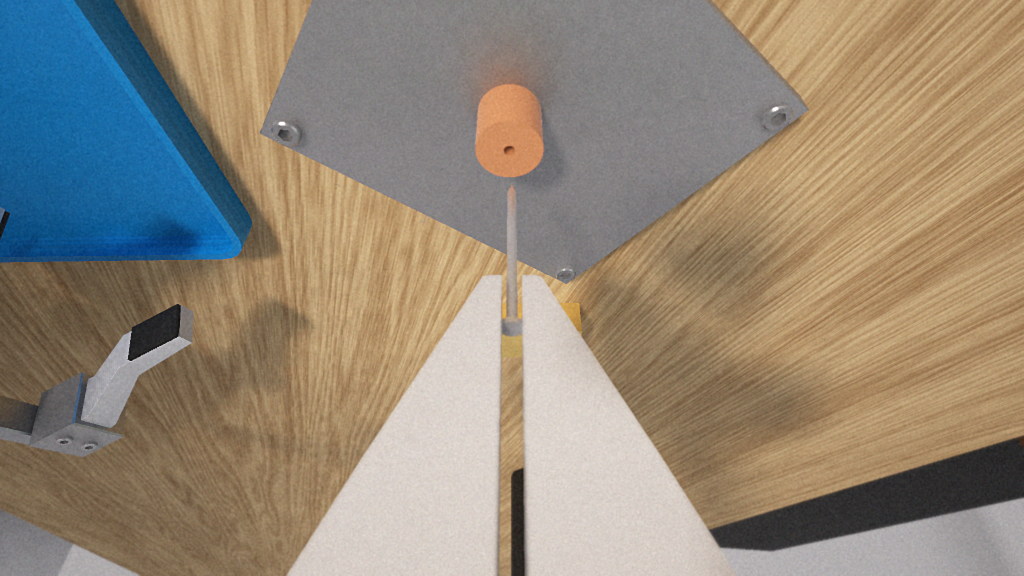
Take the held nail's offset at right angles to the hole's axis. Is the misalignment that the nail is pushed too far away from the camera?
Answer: Yes
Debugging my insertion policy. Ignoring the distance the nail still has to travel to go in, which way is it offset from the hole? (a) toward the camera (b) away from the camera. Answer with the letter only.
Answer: b
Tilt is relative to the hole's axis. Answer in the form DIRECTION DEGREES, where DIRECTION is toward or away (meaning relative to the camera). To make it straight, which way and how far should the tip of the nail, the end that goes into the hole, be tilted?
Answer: toward 4
